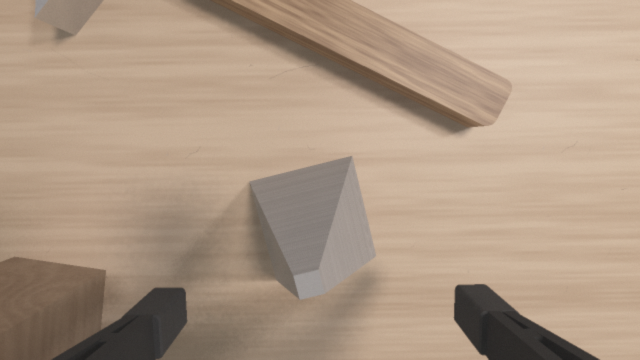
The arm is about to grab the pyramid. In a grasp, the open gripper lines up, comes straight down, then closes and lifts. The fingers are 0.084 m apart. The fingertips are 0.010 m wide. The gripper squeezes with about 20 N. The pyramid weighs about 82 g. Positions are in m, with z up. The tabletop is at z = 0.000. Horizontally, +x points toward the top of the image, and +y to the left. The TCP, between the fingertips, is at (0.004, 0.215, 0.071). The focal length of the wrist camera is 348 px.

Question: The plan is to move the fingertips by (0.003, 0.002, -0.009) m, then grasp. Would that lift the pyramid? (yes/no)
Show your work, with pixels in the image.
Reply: Open fingertips: (191, 285) and (438, 282)
Their height above the table: 0.062 m
Way in: clear.
The fingers overlap it by 0.020 m from their tips.
Width at the pads: 0.019 m
Once gripped, the pads press on it about 20° from head-on.
Weight: about 82 g
Center of mass: (312, 231), 0.006 m horizontally from the middle of where it's gripped
The pads can hold that.
Answer: yes

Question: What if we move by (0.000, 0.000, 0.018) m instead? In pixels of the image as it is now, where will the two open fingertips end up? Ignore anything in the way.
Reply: (162, 337) and (479, 333)

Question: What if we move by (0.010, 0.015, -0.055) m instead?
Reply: (197, 229) and (376, 227)

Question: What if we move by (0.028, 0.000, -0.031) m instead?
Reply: (214, 200) and (427, 198)

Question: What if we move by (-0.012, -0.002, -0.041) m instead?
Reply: (228, 289) and (421, 287)

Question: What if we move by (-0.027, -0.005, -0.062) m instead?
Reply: (245, 299) and (413, 298)

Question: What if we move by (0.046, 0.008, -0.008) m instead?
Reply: (166, 159) and (426, 156)

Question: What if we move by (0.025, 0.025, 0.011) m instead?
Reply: (77, 238) and (382, 235)
